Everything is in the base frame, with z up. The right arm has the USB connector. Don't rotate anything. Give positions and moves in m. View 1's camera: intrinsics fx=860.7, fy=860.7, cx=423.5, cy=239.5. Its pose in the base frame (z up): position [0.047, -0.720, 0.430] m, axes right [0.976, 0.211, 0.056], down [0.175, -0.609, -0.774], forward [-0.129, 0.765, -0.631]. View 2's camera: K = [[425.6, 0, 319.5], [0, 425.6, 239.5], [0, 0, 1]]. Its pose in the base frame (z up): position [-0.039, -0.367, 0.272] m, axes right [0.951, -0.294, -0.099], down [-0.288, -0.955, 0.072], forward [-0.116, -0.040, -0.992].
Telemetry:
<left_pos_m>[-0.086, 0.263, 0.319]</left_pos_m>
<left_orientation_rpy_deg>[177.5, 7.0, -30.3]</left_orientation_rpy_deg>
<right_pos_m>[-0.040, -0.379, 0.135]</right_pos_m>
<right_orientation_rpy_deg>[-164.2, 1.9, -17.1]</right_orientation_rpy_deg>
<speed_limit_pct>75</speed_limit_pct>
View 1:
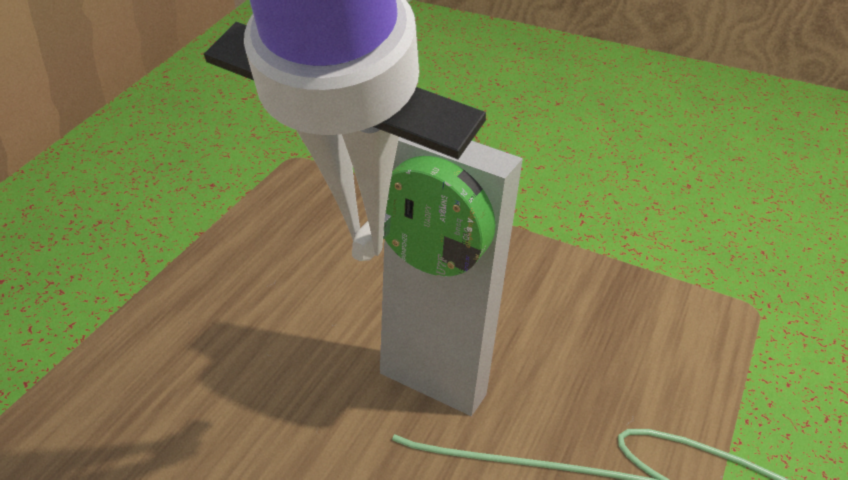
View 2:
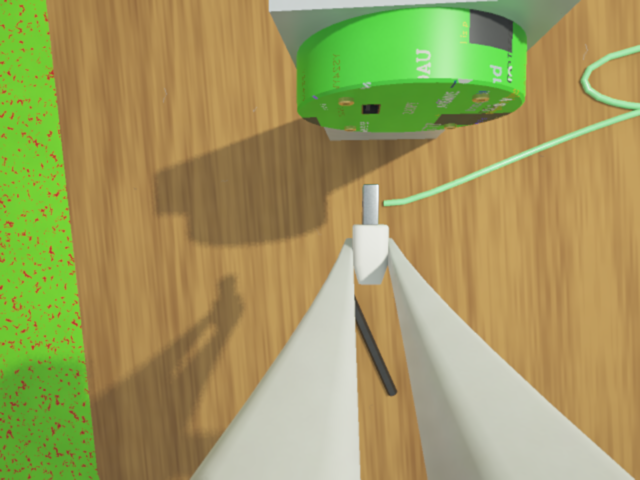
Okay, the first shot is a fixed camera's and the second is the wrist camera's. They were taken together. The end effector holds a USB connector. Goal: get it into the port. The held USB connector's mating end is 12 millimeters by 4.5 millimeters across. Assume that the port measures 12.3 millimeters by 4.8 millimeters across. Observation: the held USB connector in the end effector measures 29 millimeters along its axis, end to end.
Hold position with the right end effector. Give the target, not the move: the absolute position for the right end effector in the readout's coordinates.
[-0.040, -0.379, 0.135]
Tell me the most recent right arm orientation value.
[-164.2, 1.9, -17.1]
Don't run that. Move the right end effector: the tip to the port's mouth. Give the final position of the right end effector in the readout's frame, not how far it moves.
[-0.033, -0.356, 0.130]
